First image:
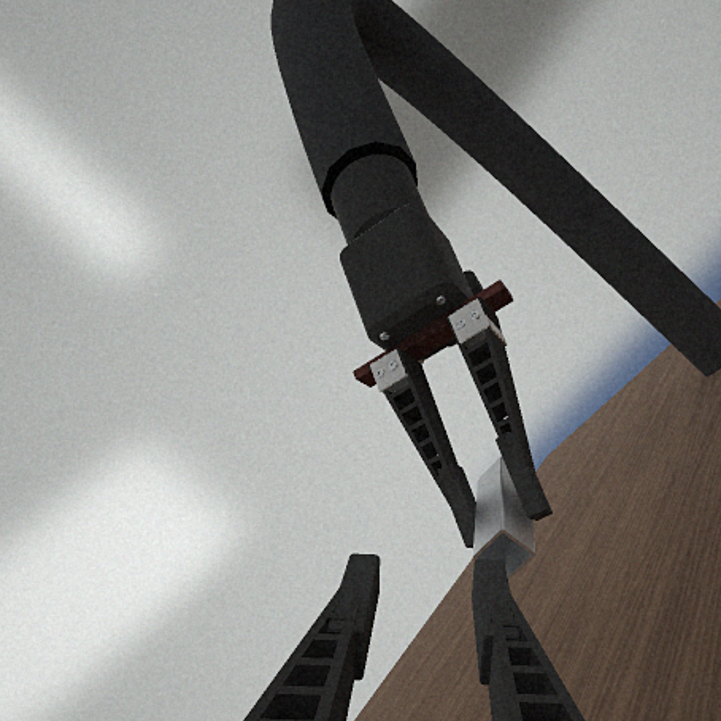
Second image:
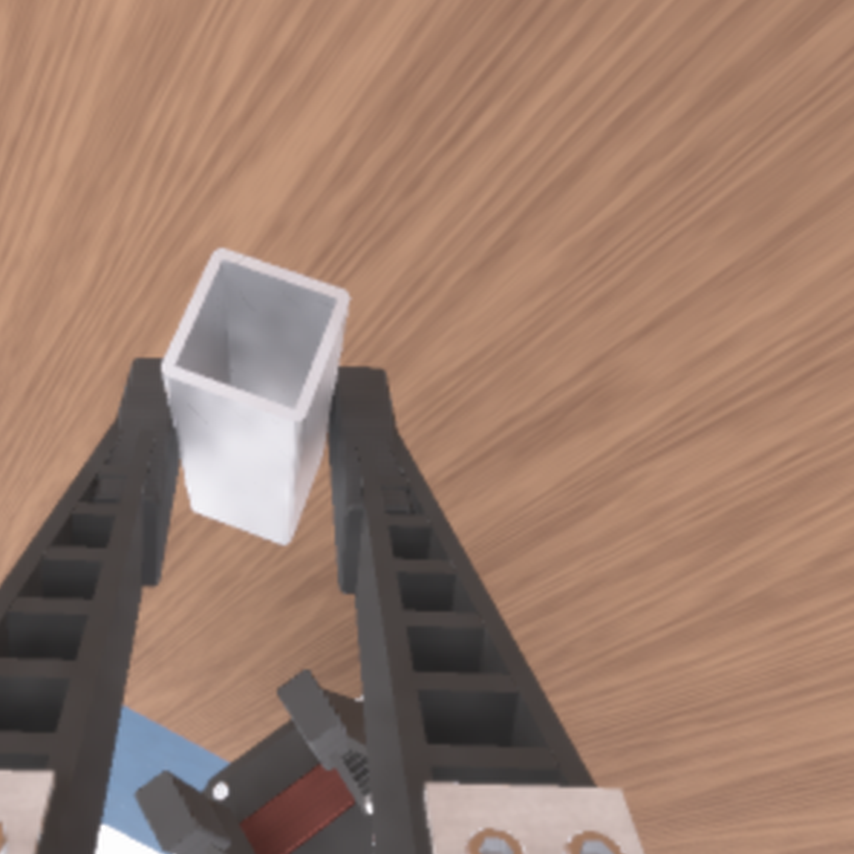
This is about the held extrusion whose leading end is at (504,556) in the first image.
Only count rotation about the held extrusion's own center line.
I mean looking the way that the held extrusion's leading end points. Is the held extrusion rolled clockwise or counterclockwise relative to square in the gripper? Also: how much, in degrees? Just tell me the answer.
clockwise, 19 degrees

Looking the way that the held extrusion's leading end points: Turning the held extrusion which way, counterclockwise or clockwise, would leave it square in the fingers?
counterclockwise
